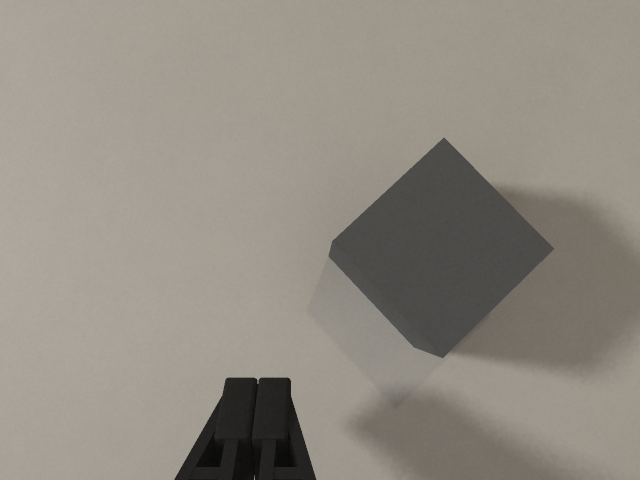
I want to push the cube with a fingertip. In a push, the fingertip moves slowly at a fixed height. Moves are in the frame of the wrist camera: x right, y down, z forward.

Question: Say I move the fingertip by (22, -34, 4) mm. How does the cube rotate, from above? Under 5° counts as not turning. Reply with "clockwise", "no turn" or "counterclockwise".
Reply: clockwise
